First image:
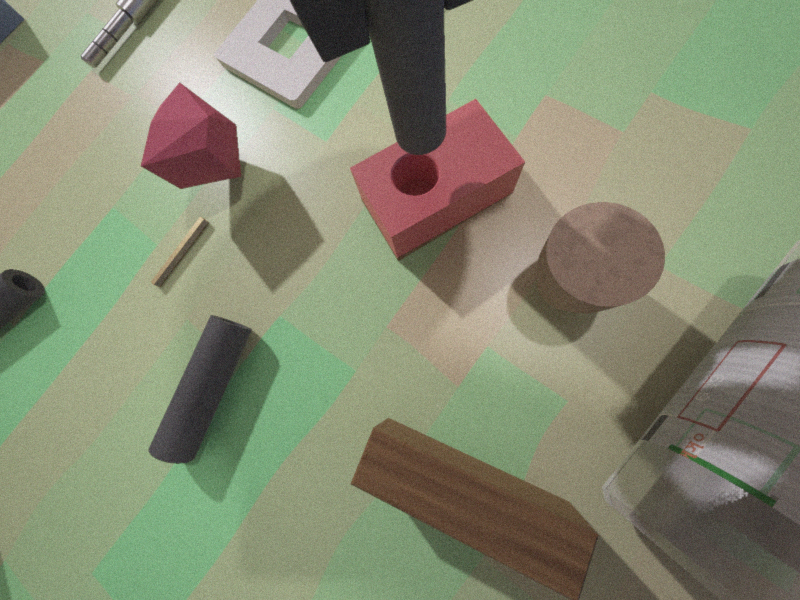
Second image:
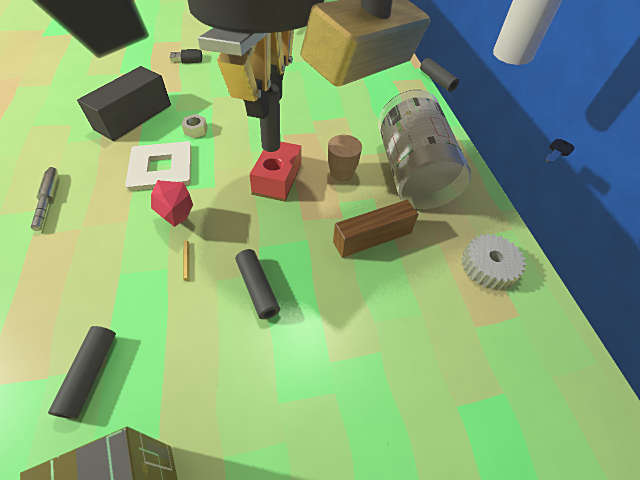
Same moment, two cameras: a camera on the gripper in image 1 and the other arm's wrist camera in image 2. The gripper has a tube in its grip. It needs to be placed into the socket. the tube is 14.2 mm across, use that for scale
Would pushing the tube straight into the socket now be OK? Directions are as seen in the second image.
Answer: Not yet. Swing the tube's back end 5 degrees away from the camera, pivoting on its tip. Move the tube 0.8 mm right and 4.3 mm toward the camera. Then slide it straight in.
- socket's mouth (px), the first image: (415, 173)
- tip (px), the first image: (420, 131)
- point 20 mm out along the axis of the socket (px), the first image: (411, 128)
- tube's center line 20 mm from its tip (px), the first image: (412, 73)
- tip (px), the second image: (271, 145)
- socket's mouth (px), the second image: (273, 164)
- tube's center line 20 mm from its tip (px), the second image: (270, 123)
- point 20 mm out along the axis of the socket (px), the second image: (271, 142)
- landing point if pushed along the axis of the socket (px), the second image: (271, 160)
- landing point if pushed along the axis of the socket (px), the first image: (422, 162)
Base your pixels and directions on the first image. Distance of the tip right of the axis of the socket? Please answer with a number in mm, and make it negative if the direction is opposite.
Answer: +2.4
